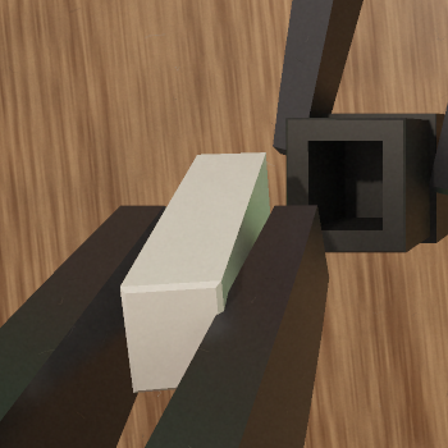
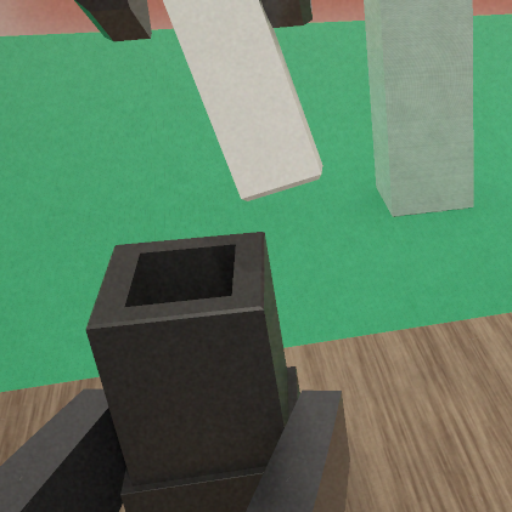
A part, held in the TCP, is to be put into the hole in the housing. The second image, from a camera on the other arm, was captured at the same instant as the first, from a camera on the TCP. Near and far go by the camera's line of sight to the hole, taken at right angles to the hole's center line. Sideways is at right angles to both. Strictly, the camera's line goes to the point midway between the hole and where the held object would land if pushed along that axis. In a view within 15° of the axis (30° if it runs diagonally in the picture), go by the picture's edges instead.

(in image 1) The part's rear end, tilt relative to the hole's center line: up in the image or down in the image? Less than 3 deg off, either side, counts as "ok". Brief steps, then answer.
Leading end at [235, 191]
50 mm back along its center line: [182, 322]
If it were straight, that would be at [78, 217]
The difference has a component of 124.6 px down in the image
At about 8.15 px/mm, that's 124.6 / 8.15 = 15.3 mm
Its rear end leans asin(15.3 / 50) = 18° that way, so its leading end points up in the image
Answer: Down

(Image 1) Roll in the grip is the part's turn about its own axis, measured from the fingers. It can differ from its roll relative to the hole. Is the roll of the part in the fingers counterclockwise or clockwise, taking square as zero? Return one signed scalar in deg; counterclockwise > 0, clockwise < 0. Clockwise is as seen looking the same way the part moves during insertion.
-1

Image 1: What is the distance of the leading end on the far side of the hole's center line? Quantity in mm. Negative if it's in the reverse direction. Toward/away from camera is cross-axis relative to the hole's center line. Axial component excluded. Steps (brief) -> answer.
Image 1: leading end at [235, 191], hole at [345, 185]
Image 2: leading end at [285, 185], hole at [183, 273]
Let g be the gap along the axis, d the offset away from image 1's camera, and s the offset downward in image 1
s ≈ -2.8 mm
In image 1 it looks 18.4 mm out along the axis: 0.26 g + 0.97 d + 0.03 s = 18.4
In image 2 it looks 9.9 mm out along the axis: 0.9 g + 0.01 d + 0.44 s = 9.9
Solving: g = 12.2 mm, d = 15.8 mm
Answer: 15.8

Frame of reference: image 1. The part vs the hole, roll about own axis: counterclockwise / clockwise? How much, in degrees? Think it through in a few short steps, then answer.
Across its leading end, its midline runs from [205, 192] to [265, 189]
Matched to the hole, that would run from [205, 192] to [265, 189]
So it's rolled about 0°
Answer: 0 deg

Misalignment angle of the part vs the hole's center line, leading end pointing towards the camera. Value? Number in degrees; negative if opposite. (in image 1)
-10

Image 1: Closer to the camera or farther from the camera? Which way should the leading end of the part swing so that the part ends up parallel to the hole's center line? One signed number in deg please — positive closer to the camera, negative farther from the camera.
10

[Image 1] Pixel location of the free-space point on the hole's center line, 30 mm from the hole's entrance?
[295, 196]

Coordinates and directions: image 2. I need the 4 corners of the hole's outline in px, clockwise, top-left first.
[139, 253], [235, 244], [231, 295], [124, 307]

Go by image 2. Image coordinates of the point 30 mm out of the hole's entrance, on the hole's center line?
[137, 66]

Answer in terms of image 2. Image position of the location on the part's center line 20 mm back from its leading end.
[232, 44]

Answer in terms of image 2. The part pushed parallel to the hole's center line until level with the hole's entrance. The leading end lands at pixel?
[296, 261]

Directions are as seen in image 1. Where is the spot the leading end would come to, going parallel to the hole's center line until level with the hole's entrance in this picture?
[260, 186]
